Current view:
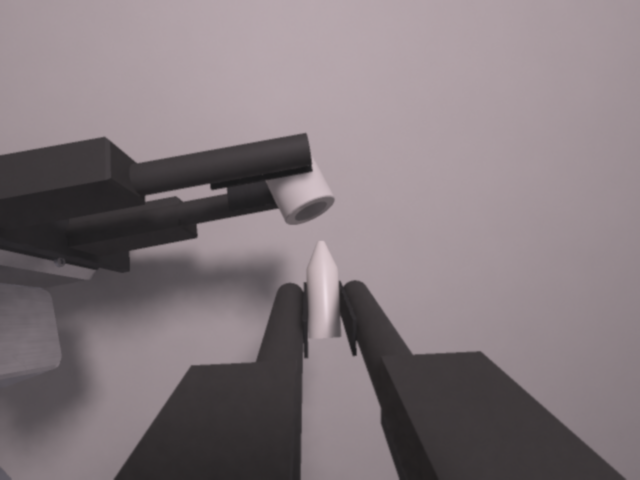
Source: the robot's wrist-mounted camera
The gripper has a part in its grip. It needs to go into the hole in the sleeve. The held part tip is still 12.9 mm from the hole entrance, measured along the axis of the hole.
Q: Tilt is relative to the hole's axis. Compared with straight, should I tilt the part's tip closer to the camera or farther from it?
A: Closer to the camera.

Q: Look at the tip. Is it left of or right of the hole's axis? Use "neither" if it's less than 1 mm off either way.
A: left

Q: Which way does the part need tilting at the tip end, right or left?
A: Left

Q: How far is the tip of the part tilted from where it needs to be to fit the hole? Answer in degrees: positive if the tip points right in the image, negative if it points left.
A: +23°
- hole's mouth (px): (310, 211)
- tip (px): (320, 241)
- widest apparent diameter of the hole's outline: 36 px
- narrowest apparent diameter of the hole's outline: 12 px
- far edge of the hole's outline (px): (313, 216)
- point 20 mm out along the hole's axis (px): (331, 252)
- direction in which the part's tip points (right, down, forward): [-0.04, -0.96, 0.27]
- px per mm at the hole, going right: 2.3
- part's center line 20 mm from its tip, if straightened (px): (341, 283)
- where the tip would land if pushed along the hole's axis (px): (307, 216)
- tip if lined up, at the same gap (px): (324, 237)
